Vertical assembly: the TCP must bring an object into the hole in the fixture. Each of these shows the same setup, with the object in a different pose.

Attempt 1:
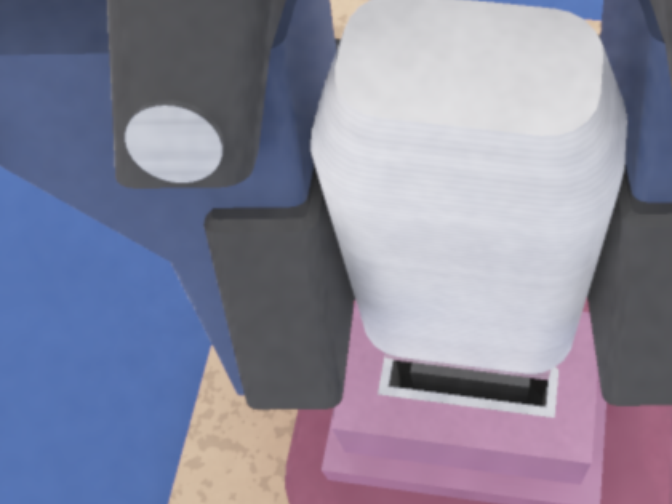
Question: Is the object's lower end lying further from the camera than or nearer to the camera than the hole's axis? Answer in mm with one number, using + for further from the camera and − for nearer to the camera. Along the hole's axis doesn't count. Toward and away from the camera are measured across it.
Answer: 0.0
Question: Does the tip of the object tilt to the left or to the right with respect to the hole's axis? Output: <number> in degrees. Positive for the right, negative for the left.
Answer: 0
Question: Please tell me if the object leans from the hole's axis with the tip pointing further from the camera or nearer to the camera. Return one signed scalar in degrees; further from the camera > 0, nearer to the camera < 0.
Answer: 0
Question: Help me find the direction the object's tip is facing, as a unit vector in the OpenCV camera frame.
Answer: [0.01, 0.48, 0.88]
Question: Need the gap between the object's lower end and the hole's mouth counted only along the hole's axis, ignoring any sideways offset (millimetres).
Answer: 7.5 mm

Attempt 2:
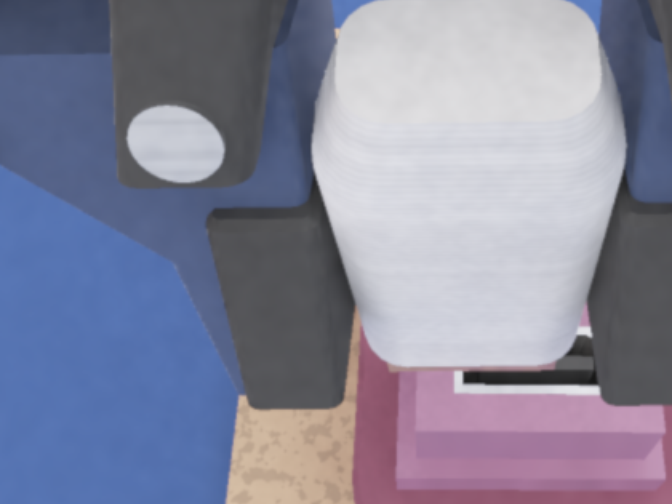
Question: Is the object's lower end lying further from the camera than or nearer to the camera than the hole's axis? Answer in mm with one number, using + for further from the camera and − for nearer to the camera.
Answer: -4.2
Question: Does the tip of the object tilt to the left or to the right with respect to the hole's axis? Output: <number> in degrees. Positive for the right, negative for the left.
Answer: 2
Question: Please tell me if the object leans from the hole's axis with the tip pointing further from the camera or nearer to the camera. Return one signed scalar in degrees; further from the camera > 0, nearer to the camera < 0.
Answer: 3
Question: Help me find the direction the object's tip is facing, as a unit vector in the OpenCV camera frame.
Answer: [0.01, 0.49, 0.87]
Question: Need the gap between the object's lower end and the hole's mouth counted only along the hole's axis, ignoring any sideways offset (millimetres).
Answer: 10.7 mm

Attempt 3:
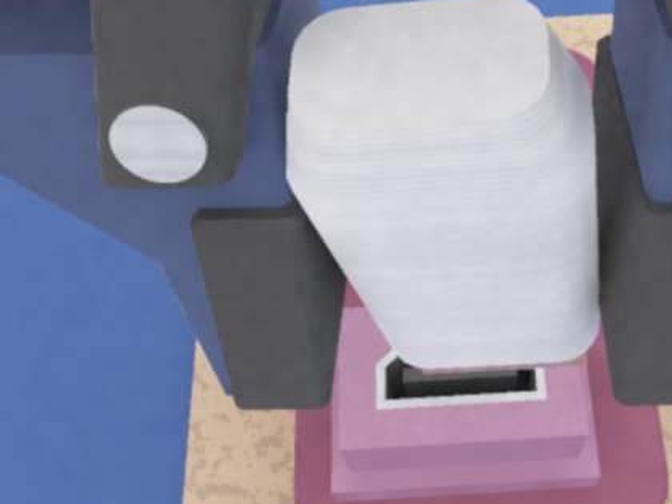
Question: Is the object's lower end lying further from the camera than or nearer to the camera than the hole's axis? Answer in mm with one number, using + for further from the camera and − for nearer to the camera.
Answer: -1.3
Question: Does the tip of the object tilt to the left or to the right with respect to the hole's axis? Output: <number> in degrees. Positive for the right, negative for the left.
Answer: 7
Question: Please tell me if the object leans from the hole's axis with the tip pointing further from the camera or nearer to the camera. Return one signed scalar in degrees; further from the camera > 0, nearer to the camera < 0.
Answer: 0
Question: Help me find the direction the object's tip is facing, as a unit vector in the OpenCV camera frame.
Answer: [0.14, 0.48, 0.87]
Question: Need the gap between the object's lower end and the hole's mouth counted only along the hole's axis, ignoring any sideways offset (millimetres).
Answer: 11.5 mm

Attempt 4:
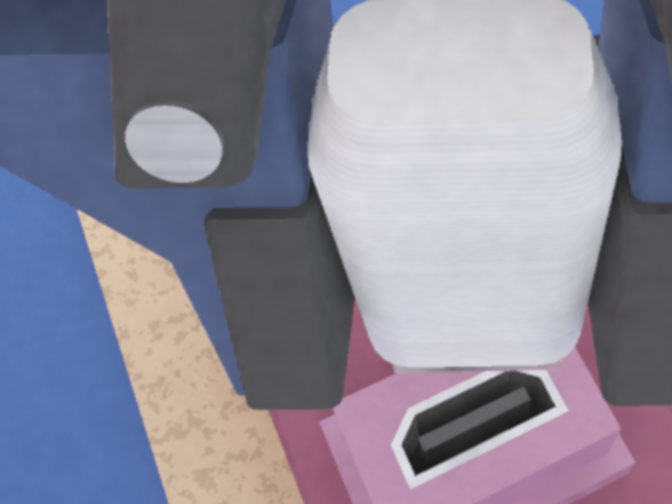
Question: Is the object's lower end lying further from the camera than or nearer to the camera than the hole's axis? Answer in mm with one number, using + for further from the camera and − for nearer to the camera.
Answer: 3.2
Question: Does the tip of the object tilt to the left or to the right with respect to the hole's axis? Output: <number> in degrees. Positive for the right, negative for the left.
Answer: 1
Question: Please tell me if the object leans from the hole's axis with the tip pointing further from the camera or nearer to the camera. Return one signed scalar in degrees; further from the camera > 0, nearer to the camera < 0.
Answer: 0
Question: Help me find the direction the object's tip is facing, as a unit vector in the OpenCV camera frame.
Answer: [0.03, 0.49, 0.87]
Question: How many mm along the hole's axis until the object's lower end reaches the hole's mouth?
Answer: Unclear when looking along the axis: roughly 6 to 17 mm. A side view would settle it.

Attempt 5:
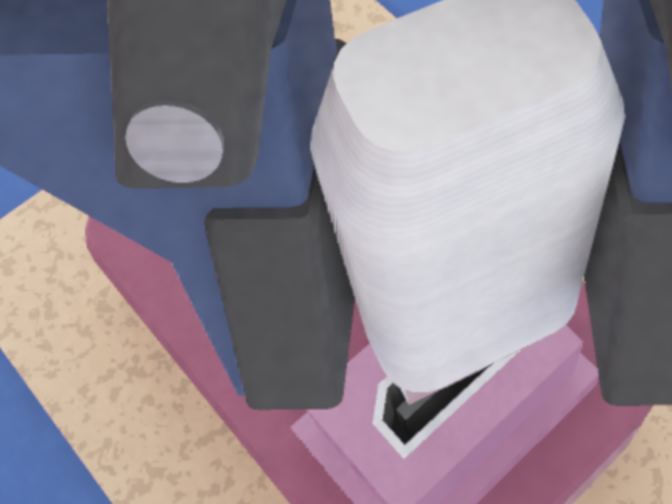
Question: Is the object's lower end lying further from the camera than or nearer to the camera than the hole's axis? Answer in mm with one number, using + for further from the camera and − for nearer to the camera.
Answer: -0.7
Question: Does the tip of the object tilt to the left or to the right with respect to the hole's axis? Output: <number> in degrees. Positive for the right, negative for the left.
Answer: 0
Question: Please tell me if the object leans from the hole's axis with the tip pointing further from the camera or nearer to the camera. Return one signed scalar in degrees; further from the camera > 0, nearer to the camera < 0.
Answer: 0
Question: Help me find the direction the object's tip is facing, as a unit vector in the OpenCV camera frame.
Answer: [0.01, 0.49, 0.87]
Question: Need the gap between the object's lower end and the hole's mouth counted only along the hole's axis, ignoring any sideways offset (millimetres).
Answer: 9.4 mm

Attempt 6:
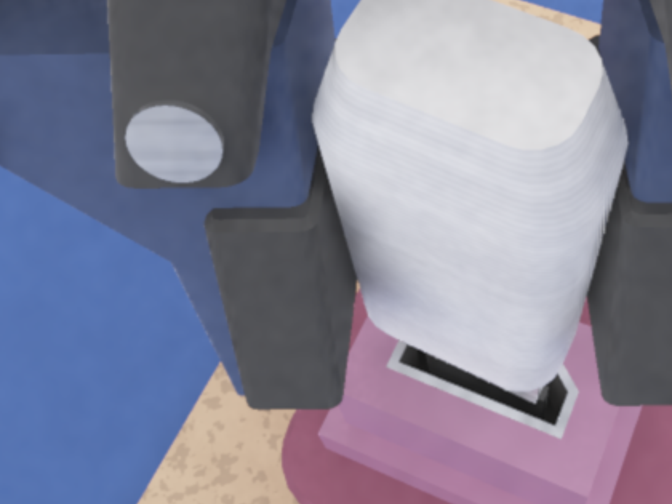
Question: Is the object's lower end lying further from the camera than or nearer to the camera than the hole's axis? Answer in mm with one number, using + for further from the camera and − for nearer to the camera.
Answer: 1.2
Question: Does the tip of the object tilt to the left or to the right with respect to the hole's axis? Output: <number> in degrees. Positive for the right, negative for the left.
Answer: -1
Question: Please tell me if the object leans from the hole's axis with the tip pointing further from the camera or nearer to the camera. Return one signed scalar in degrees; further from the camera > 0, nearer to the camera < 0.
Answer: 3
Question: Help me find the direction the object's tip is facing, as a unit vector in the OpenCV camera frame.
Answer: [0.01, 0.49, 0.87]
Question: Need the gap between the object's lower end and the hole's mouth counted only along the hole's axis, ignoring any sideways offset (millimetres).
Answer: 2.1 mm

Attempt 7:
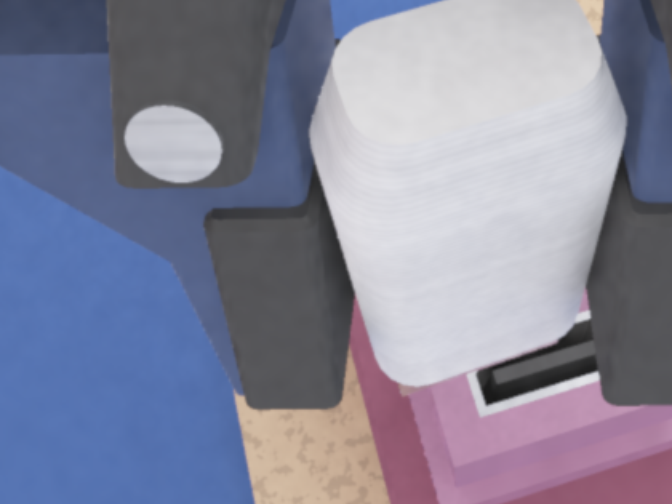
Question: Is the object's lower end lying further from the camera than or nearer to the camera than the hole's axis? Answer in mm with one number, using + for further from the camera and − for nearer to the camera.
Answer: -2.9
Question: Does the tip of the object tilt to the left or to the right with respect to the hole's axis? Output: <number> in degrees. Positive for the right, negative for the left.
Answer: 0
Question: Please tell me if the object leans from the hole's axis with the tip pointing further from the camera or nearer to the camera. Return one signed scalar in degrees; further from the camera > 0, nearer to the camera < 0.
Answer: 0
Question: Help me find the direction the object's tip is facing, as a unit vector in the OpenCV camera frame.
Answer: [0.02, 0.49, 0.87]
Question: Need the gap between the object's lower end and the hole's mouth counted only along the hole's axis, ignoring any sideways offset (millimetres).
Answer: 9.6 mm

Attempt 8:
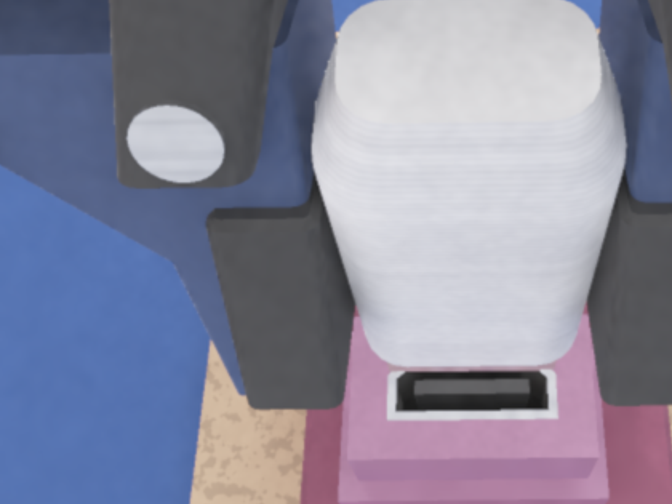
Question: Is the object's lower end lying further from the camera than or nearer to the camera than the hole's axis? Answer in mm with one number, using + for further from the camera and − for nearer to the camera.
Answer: 0.0
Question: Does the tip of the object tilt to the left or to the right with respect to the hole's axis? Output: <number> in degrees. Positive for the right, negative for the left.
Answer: 0
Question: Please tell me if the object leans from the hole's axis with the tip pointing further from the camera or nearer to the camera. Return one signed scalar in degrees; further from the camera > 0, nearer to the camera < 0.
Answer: 0
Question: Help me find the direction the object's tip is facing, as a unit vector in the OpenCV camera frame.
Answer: [0.01, 0.49, 0.87]
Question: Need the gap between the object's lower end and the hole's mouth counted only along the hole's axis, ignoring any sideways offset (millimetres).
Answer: 11.5 mm
